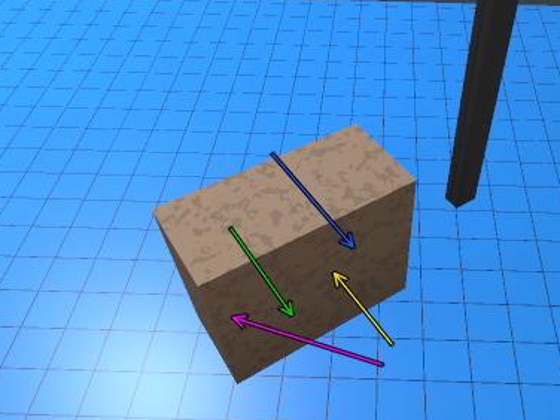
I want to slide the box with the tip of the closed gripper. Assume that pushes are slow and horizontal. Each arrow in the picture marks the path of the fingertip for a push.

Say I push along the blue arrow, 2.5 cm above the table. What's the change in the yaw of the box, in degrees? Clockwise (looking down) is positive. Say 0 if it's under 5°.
34
